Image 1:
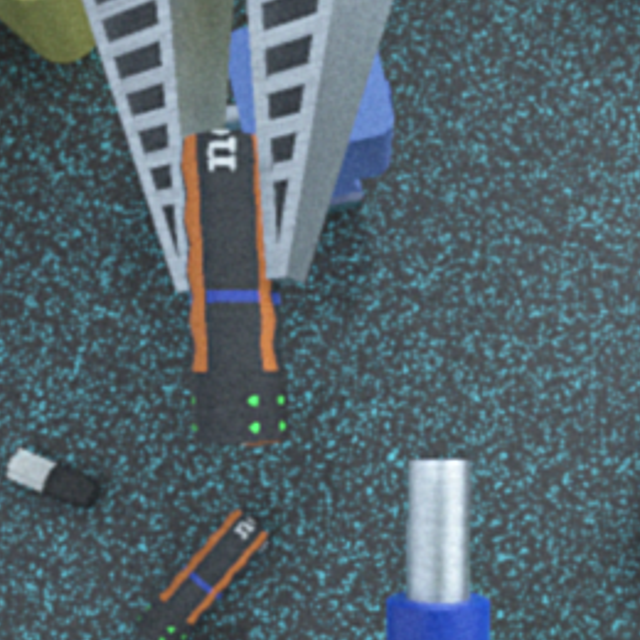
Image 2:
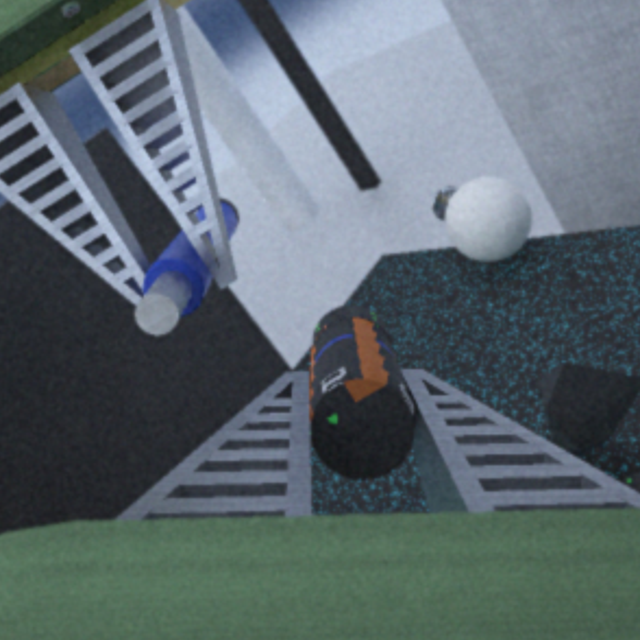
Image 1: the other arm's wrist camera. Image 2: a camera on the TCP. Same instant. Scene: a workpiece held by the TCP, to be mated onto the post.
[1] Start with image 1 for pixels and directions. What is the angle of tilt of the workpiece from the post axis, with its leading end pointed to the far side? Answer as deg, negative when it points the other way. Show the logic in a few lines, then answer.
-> Leading end at (242, 441)
50 mm back along its center line: (230, 178)
If it were straight, that would be at (241, 186)
The difference has a component of 10.1 px to the near side
At about 1.93 px/mm, that's 10.1 / 1.93 = 5.2 mm
Its back end leans asin(5.2 / 50) = 6° that way, so its leading end points to the far side
=> +6
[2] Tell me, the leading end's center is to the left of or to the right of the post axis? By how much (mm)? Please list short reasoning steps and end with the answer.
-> Leading end at (242, 441), post at (439, 460)
Gap along the axis ≈ 3.8 mm
Pushed straight on, it lands at (242, 460)
Its miss has a component of 194.7 px left
Scale that way ≈ 5.51 px/mm
Offset = 194.7 / 5.51 = 35.3 mm
=> left, 35.3 mm
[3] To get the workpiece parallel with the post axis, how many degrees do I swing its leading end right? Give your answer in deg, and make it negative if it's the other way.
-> -2
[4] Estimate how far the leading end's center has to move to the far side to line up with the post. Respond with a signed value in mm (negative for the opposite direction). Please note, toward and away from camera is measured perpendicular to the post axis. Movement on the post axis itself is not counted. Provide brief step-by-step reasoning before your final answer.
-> Image 1: leading end at (242, 441), post at (439, 460)
Image 2: leading end at (350, 343), post at (156, 314)
Let g be the gap along the axis, d the offset away from image 1's camera, and s the offset to the right in image 1
s ≈ -35.3 mm
In image 1 it looks 3.6 mm out along the axis: 1.0 g - 0.01 d = 3.6
In image 2 it looks 43.0 mm across the axis (right is positive): 0.93 d - 0.37 s = 43.0
Solving: g = 3.9 mm, d = 32.2 mm
=> -32.2
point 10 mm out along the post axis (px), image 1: (439, 398)
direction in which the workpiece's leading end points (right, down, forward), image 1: [0.02, 0.99, 0.16]
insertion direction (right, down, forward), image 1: [-0.01, 1.00, 0.05]
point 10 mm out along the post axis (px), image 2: (148, 328)
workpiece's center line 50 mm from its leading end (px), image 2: (360, 416)
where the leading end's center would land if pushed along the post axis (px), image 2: (349, 337)
